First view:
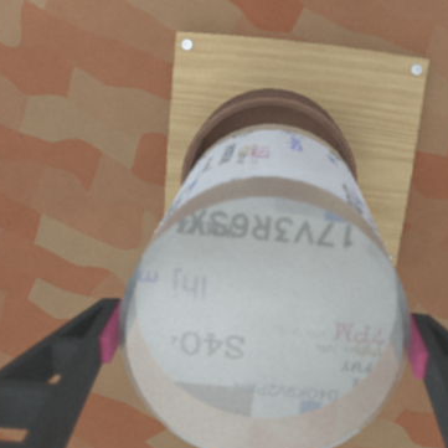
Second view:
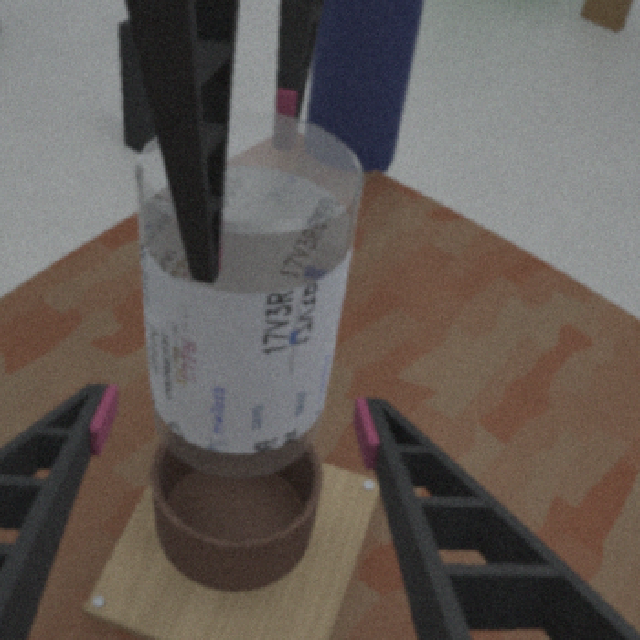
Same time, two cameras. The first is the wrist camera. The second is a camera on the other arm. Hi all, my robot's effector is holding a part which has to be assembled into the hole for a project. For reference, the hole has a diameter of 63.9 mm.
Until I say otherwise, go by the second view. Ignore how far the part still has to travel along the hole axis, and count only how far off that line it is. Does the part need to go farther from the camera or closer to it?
Farther from the camera, by 1 mm.

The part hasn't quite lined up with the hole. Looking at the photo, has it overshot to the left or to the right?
It has overshot to the left.
